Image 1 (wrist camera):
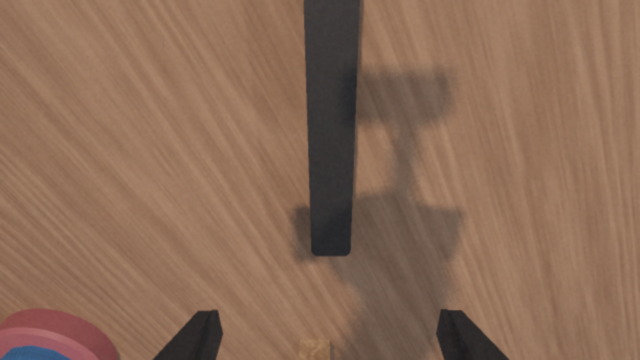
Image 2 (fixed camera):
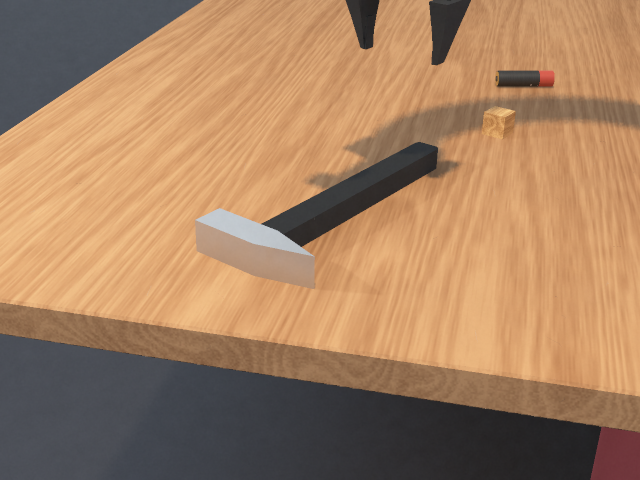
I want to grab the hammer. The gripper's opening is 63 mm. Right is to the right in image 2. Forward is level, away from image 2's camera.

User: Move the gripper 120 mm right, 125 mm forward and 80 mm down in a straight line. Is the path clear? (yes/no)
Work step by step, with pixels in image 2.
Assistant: Path of the gripper's tip: [401, 55] to [508, 100]
Height above the table: 116 mm to 37 mm
Nothing is in the way.
Answer: yes
